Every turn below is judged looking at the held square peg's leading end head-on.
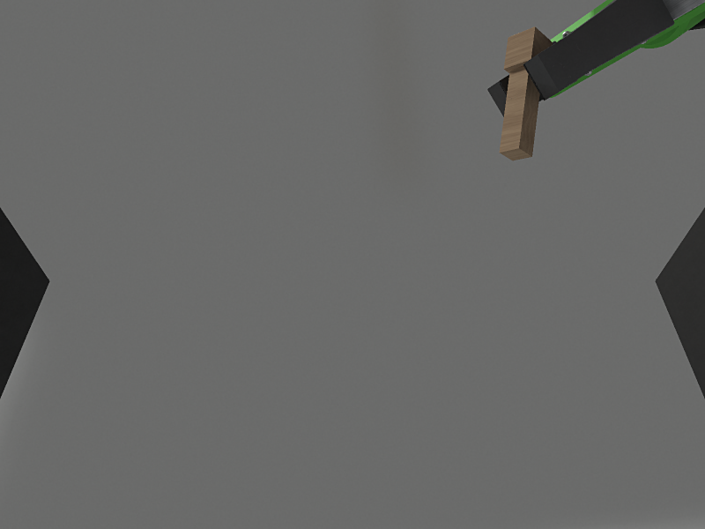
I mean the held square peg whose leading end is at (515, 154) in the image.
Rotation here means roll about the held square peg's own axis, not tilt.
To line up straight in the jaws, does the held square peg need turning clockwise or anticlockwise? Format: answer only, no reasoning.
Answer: anticlockwise
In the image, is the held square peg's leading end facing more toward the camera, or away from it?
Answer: toward
